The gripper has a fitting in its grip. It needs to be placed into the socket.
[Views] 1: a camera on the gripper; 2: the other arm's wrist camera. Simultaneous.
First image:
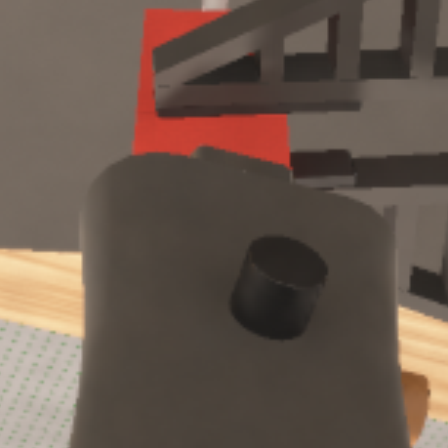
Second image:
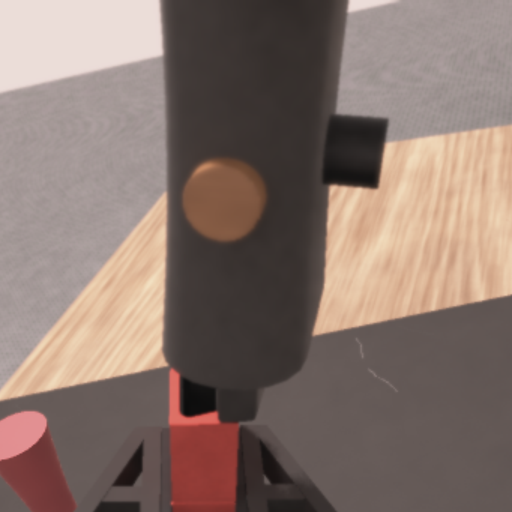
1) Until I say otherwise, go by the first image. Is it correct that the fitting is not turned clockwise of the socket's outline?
No
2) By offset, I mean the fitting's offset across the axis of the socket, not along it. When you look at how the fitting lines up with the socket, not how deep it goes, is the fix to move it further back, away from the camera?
Yes
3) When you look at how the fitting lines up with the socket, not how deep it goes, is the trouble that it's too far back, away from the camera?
No
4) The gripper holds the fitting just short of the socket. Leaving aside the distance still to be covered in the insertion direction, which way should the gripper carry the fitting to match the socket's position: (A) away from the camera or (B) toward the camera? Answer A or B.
A
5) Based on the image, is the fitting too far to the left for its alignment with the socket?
No
